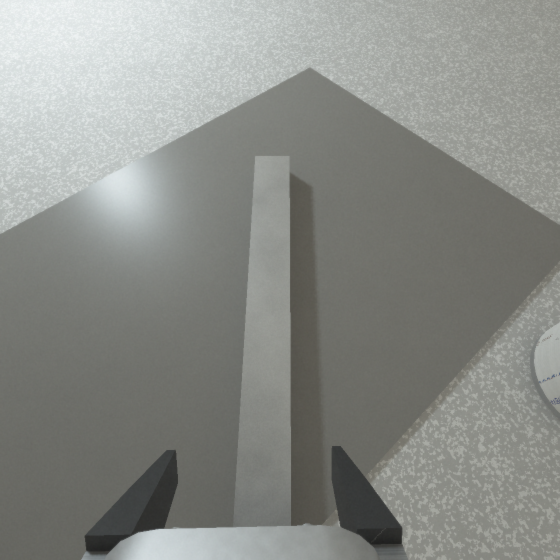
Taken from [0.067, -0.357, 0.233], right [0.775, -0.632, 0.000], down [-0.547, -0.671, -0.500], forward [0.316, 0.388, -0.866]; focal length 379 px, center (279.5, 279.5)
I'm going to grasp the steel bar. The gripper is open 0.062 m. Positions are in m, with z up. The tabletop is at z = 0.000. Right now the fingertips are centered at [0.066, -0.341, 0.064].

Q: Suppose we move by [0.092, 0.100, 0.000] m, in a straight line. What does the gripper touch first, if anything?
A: Nothing
